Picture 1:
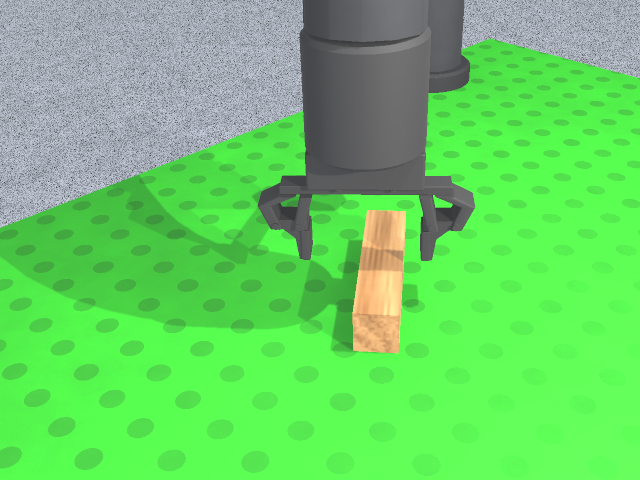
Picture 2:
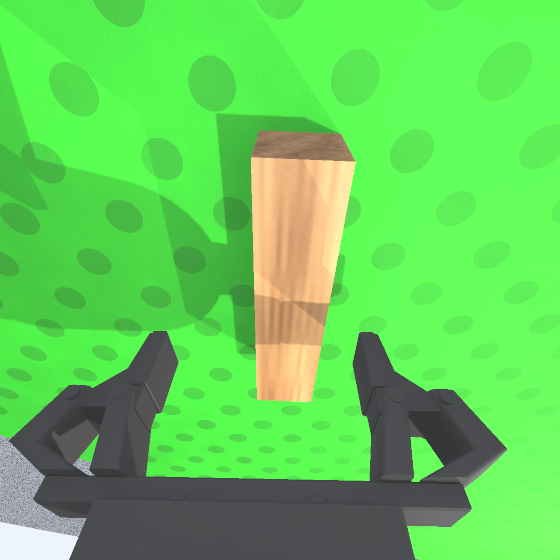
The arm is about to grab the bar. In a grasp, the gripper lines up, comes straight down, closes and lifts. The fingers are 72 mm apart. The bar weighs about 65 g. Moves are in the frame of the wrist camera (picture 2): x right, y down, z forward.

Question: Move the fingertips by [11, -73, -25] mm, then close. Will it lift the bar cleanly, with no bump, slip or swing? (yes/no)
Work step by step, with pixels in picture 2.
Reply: Open fingertips: [179, 135] and [409, 132]
Their height above the table: 13 mm
Way in: clear.
The fingers overlap it by 18 mm from their tips.
Width at the pads: 28 mm
Once gripped, the pads press on it head-on.
Weight: about 65 g
Center of mass: [290, 294], 61 mm horizontally from the middle of where it's gripped
The pads can hold that.
Answer: yes
